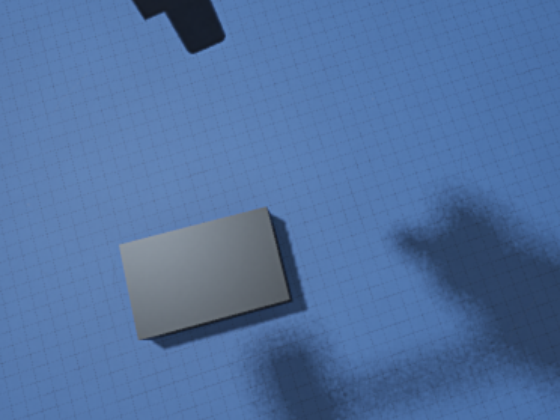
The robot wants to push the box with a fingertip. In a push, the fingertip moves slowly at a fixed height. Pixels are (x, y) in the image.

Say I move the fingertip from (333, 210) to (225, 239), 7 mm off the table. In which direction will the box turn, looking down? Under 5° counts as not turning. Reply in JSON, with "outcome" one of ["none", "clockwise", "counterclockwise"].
{"outcome": "counterclockwise"}
